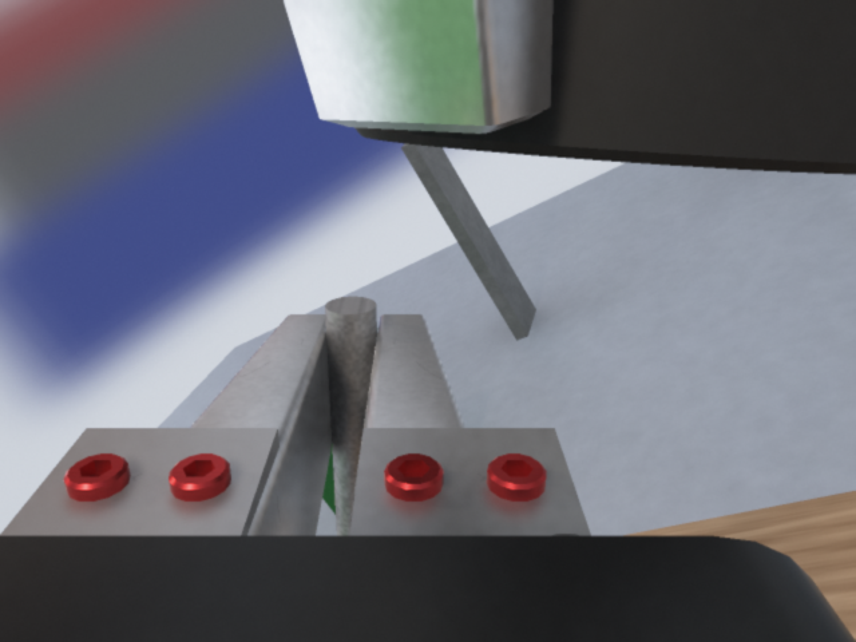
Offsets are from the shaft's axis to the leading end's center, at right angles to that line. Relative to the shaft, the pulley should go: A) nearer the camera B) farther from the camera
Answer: B
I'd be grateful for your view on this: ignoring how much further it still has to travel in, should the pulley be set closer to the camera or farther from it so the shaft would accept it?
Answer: farther
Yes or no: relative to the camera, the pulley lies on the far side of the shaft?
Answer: No
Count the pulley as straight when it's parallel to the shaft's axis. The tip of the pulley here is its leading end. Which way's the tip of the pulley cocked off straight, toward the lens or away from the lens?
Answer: Toward
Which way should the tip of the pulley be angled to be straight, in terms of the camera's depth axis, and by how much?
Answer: Away from the camera, 5°
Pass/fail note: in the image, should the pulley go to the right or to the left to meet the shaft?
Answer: To the left
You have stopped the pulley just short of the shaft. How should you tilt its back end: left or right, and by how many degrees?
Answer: Left, 3°
